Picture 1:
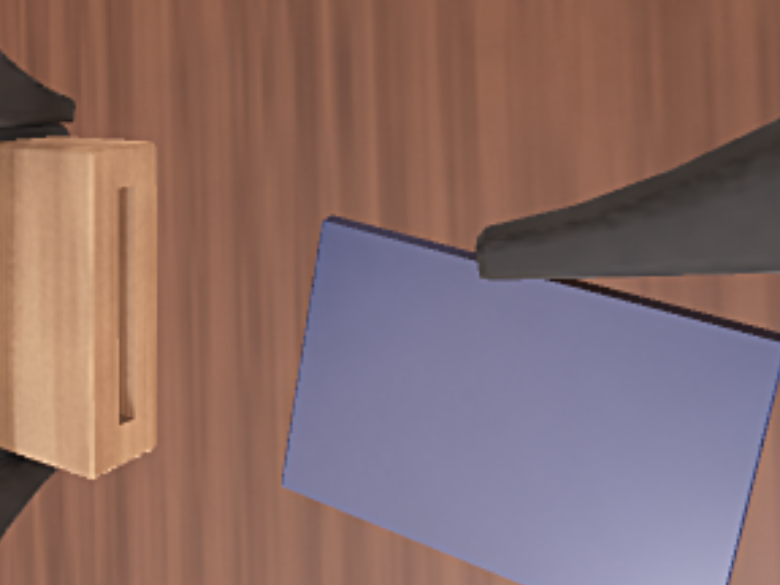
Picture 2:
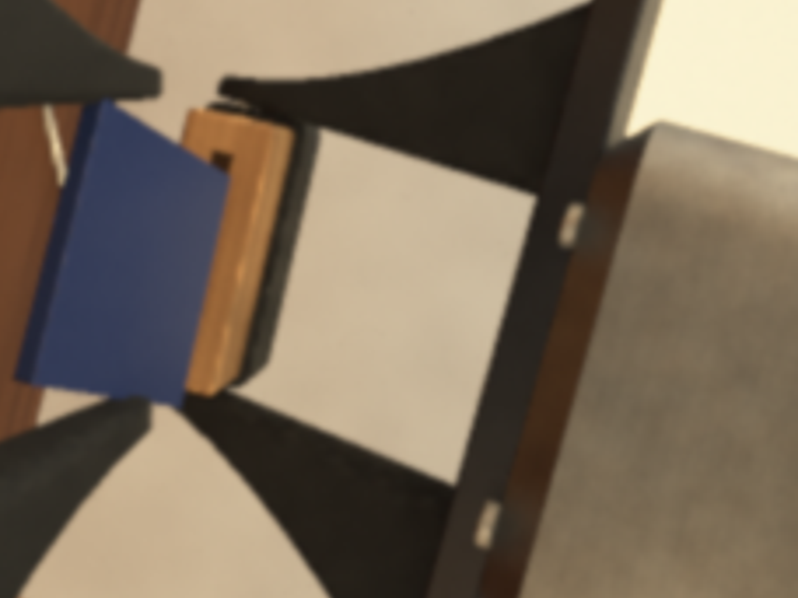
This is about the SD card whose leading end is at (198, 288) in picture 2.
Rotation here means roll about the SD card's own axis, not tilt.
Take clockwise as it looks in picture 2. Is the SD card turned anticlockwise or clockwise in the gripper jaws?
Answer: Clockwise

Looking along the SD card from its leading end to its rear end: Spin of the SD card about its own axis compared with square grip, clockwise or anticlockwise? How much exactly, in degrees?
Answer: 5° anticlockwise
